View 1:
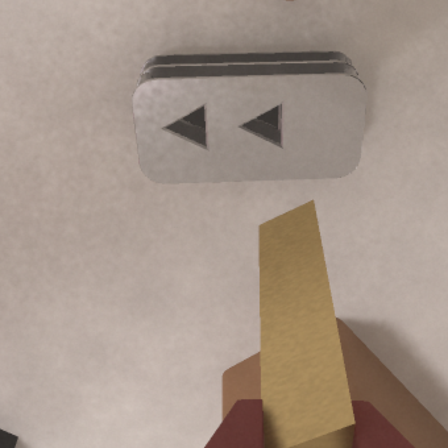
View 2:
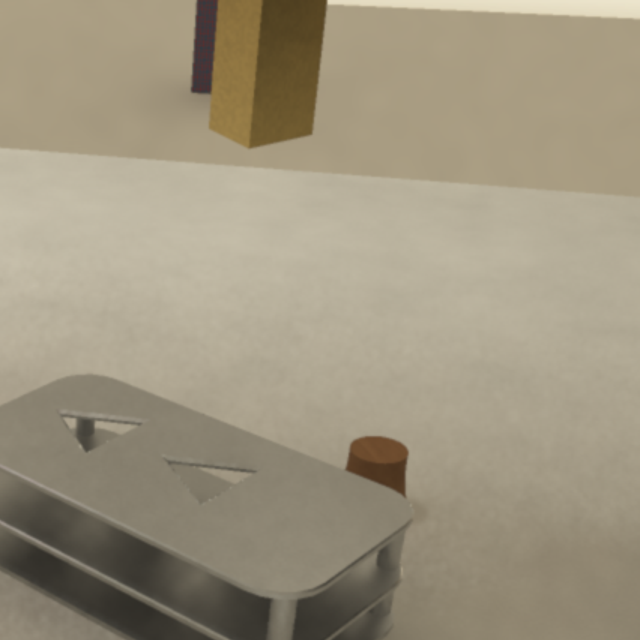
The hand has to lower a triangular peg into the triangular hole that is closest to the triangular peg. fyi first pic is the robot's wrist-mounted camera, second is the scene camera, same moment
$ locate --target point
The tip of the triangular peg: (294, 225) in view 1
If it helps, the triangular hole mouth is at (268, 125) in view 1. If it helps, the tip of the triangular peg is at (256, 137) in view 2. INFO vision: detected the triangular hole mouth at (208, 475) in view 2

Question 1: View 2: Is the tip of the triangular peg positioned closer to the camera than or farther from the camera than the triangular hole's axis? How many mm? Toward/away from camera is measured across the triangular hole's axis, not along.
Closer, 0.4 mm

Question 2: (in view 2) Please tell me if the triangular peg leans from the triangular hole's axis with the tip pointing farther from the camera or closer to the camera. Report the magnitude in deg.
Closer, 4.9°
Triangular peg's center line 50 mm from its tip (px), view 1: (307, 338)
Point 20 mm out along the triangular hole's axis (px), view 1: (271, 148)
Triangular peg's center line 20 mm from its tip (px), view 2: (267, 23)
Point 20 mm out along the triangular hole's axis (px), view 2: (215, 394)
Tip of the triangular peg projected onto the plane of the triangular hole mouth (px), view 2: (225, 477)
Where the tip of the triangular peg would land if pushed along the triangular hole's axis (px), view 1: (275, 121)

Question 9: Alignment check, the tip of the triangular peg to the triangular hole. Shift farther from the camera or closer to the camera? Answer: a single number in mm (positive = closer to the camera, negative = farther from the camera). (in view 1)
-1.2
